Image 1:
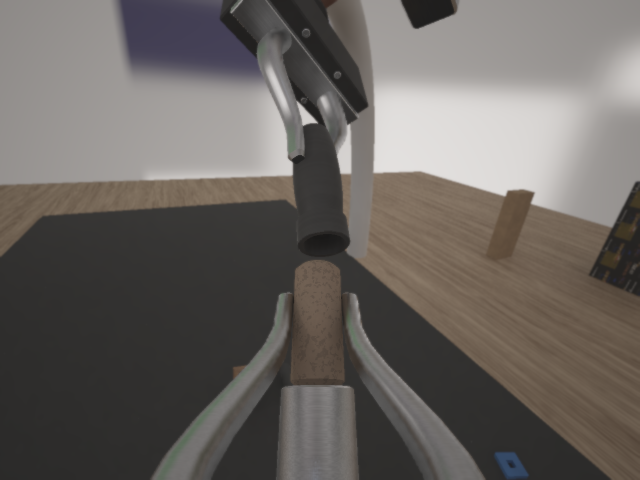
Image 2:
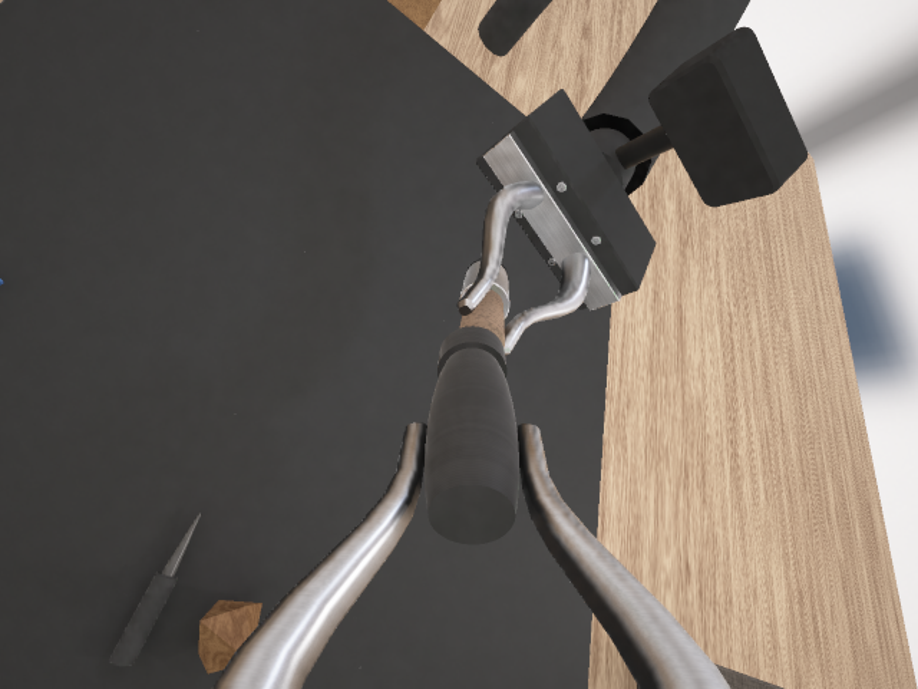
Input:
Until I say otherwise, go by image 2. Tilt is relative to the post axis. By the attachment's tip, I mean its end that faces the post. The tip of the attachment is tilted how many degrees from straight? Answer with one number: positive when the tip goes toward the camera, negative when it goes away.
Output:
+3°
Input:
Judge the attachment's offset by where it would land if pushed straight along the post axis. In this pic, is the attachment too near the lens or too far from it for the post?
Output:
Too near
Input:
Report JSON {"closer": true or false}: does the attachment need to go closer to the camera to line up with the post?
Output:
{"closer": false}
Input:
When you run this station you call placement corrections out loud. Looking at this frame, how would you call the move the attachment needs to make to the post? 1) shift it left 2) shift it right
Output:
2
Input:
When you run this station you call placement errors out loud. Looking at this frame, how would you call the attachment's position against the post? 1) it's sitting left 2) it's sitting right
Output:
1
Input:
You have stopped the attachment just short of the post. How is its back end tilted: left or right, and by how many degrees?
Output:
Right, 3°
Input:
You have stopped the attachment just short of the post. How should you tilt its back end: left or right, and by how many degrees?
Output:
Left, 3°
